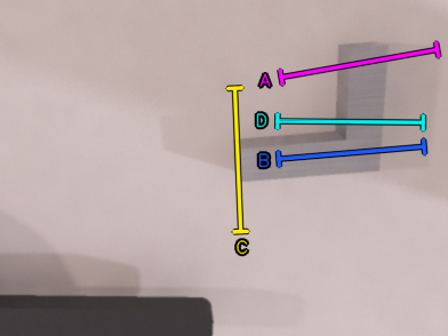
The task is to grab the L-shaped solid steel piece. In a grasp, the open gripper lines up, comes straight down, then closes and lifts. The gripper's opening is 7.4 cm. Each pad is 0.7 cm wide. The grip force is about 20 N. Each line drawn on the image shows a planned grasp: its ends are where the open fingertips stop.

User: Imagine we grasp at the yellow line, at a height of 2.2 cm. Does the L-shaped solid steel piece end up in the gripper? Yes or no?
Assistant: No
